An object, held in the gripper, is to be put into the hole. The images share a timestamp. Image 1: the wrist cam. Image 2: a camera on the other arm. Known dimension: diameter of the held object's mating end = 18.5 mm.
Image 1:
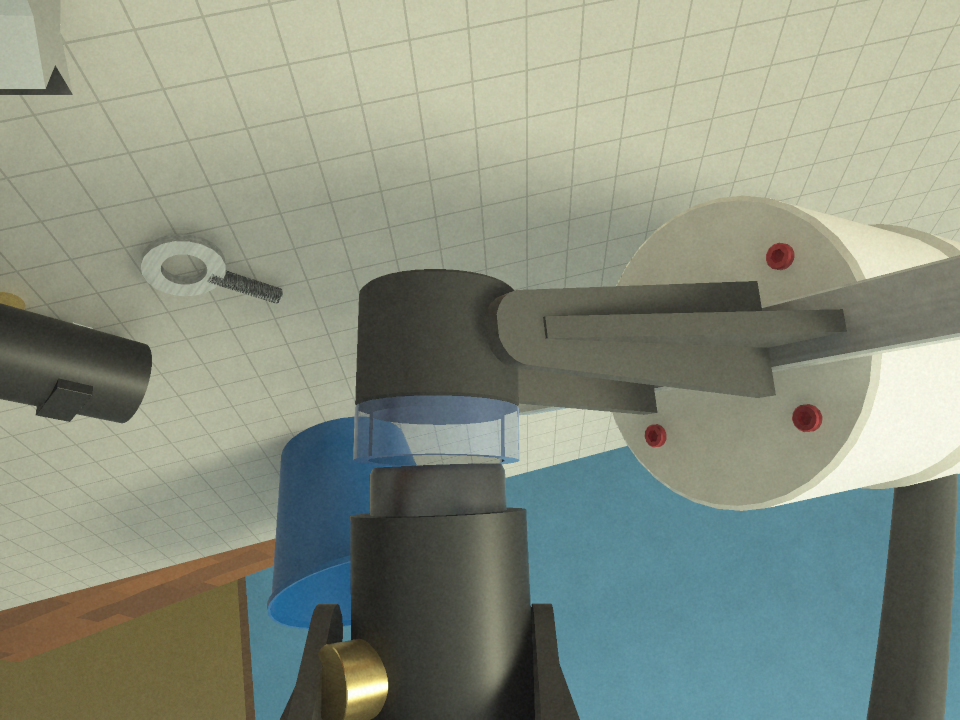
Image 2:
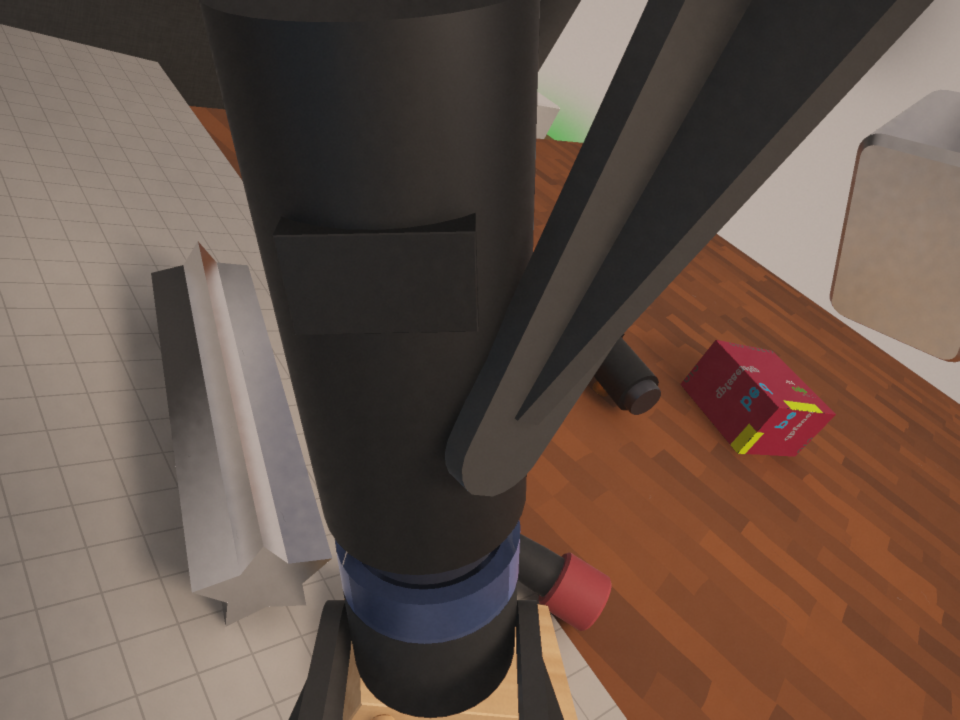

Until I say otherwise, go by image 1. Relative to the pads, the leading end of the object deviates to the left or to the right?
Left

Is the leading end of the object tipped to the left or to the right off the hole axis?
Left

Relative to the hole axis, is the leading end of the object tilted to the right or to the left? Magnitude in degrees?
Left, 2 deg

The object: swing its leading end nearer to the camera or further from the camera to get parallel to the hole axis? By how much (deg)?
Further, 3 deg

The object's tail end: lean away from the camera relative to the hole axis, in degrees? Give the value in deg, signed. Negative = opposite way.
3
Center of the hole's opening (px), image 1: [436, 461]
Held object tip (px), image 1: [437, 466]
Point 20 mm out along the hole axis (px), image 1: [435, 613]
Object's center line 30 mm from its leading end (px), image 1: [443, 698]
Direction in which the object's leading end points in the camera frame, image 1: [-0.04, -0.99, 0.17]
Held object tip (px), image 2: [428, 522]
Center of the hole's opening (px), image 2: [428, 526]
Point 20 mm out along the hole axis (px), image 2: [420, 398]
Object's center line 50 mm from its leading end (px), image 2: [386, 116]
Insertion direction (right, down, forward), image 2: [0.00, 0.82, 0.57]
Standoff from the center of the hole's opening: 1 mm
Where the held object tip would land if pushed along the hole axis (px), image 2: [428, 526]
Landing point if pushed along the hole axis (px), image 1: [437, 461]
